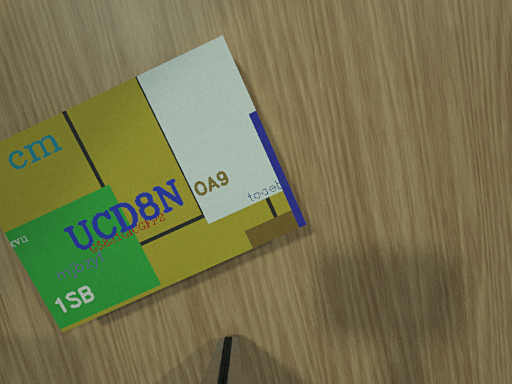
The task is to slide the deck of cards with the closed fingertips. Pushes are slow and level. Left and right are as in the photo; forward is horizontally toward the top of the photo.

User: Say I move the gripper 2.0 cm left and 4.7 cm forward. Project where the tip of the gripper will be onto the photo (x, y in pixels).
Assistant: [174, 233]

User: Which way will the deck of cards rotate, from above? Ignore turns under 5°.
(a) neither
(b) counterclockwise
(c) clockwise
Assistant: a

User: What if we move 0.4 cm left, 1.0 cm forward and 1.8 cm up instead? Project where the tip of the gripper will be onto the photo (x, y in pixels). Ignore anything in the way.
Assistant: [212, 348]

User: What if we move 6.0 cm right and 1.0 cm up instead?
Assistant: [383, 358]

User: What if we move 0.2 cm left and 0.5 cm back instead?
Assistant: [225, 357]

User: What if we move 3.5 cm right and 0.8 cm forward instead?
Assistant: [315, 325]
